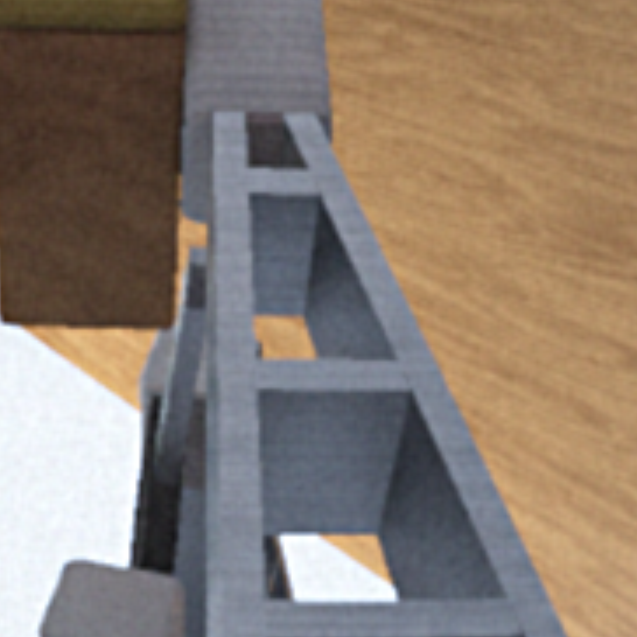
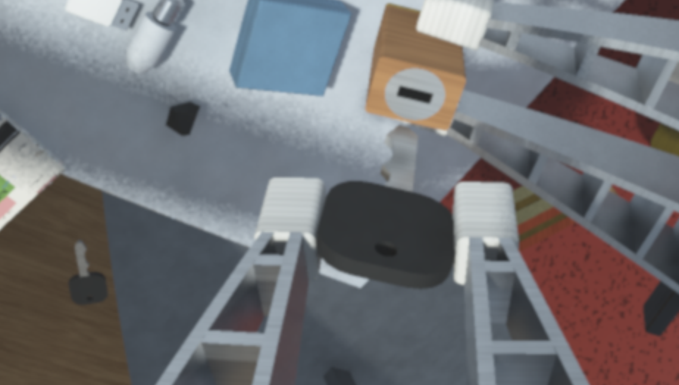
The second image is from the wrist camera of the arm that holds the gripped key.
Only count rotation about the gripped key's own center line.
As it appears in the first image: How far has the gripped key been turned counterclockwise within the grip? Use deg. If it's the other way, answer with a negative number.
+13
